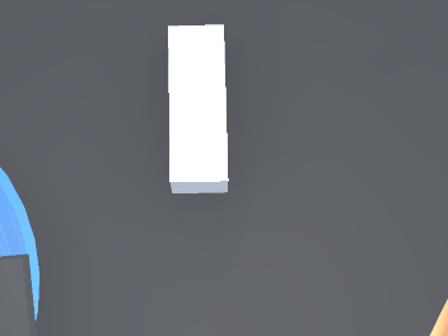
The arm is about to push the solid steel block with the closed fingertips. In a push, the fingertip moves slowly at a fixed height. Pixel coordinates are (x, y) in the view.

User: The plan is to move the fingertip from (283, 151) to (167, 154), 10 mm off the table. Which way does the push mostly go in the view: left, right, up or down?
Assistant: left

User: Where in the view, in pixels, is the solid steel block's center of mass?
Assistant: (198, 109)

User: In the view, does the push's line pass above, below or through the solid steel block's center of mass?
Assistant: Below it

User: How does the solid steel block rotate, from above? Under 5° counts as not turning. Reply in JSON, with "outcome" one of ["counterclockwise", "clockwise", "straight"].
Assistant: {"outcome": "clockwise"}
